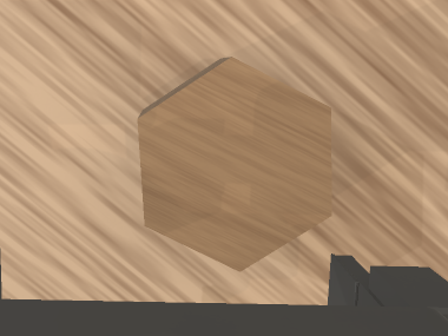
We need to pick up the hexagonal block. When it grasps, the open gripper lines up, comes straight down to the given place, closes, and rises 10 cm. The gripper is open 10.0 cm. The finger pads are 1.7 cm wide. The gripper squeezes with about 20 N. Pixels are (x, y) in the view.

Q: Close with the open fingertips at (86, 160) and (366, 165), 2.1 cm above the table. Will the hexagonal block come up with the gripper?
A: Yes.
